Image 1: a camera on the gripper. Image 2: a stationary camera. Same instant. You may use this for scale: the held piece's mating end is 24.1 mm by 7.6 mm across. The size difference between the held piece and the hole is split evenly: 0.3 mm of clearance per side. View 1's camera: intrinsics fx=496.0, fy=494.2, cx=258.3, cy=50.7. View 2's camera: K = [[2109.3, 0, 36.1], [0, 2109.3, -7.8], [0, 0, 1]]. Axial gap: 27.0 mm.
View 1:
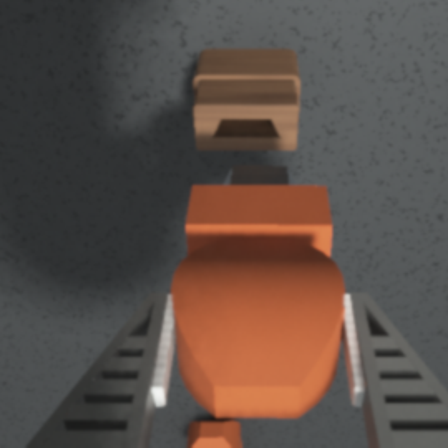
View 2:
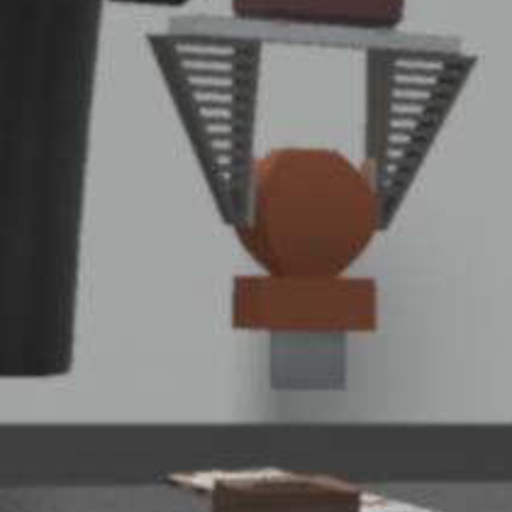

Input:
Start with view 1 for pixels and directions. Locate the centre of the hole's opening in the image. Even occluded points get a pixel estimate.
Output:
(246, 129)
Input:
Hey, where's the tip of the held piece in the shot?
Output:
(259, 174)
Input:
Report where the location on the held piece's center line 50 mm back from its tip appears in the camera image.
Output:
(258, 310)
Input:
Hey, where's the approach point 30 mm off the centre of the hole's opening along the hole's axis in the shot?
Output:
(243, 186)
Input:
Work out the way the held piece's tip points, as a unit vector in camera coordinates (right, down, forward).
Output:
[0.01, -0.40, 0.92]
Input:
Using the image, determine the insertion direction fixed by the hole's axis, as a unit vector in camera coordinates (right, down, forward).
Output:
[0.00, -0.48, 0.88]
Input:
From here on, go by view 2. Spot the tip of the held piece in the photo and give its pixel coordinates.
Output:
(303, 389)
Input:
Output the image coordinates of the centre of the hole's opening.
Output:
(287, 484)
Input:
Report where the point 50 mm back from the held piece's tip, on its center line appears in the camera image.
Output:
(304, 217)
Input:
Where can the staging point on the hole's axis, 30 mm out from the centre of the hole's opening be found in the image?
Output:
(292, 380)
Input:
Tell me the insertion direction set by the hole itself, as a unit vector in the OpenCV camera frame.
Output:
[-0.06, 1.00, -0.05]
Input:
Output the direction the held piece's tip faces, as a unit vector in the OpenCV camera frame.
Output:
[-0.02, 0.99, -0.13]
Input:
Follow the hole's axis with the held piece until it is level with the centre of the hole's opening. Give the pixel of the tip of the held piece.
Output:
(299, 482)
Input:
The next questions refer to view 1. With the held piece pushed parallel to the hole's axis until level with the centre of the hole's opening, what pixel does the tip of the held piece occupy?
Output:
(259, 124)
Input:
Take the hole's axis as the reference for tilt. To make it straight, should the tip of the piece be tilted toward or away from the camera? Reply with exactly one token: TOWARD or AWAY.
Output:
TOWARD
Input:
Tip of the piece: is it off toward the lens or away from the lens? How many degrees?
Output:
Away from the lens, 5°
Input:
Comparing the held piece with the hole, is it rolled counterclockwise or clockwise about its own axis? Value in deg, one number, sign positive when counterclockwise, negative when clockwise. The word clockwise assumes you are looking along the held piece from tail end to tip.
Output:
0
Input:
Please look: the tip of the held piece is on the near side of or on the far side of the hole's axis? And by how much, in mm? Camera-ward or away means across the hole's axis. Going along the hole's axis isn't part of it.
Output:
Near side, 2.4 mm
